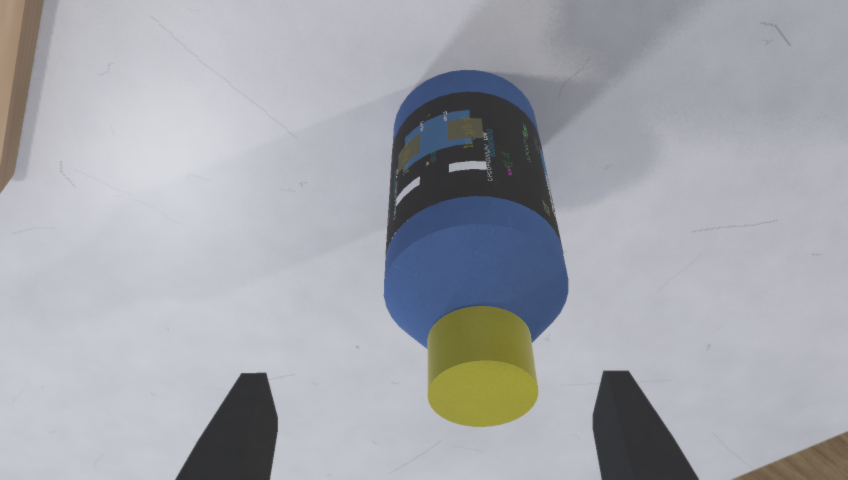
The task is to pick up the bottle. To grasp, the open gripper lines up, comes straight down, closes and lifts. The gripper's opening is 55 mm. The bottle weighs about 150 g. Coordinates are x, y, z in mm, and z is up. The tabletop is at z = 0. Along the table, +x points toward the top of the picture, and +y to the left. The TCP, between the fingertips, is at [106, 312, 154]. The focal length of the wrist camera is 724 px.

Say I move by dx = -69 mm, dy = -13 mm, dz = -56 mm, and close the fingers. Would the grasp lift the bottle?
No
